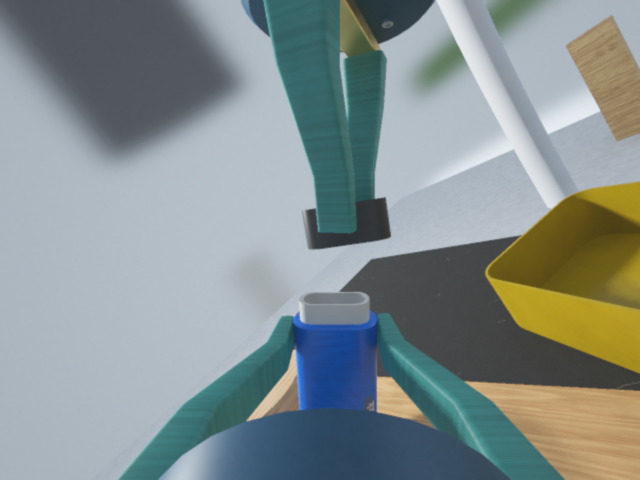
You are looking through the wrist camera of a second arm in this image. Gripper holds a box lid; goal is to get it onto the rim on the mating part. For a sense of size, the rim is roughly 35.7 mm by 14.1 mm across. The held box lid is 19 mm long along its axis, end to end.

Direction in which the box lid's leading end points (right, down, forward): [0.16, 0.98, 0.09]
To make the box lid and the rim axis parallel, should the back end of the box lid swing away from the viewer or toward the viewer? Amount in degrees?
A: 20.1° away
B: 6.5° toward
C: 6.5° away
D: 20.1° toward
B
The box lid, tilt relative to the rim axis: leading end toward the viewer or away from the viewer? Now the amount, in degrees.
6.5° toward
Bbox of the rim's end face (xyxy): [299, 292, 369, 304]
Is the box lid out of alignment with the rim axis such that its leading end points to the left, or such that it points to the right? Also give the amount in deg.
7.0° right
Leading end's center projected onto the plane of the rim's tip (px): (350, 298)
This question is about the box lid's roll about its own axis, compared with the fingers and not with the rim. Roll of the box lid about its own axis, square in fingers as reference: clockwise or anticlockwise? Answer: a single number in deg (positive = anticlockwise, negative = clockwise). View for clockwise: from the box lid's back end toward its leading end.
20.3
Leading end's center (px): (349, 242)
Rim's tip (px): (333, 298)
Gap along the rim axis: 29.4 mm
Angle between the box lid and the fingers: 8.8°
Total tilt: 9.6°
